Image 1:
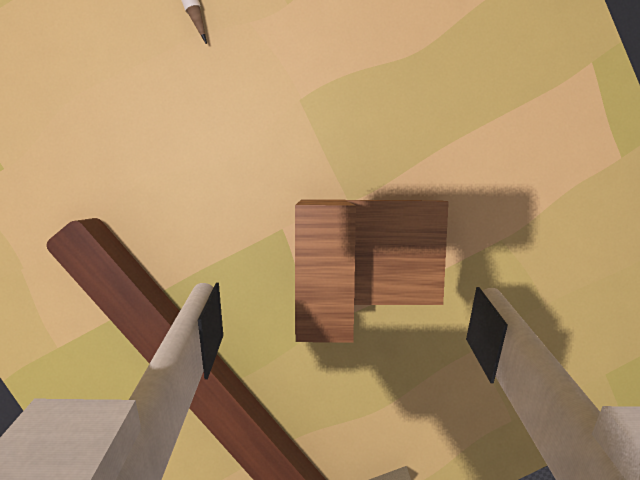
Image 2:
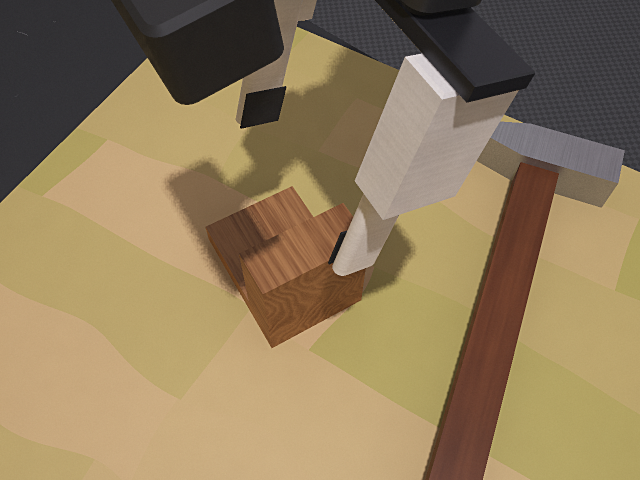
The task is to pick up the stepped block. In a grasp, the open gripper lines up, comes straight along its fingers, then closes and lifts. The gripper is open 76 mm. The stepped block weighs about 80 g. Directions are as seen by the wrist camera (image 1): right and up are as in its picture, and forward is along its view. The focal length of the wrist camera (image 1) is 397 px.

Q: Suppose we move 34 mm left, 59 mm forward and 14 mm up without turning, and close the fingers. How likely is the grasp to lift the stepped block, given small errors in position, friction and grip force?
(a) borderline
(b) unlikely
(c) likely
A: a

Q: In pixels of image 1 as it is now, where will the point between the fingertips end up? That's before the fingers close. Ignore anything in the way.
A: [263, 257]

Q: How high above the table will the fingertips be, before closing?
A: 46 mm
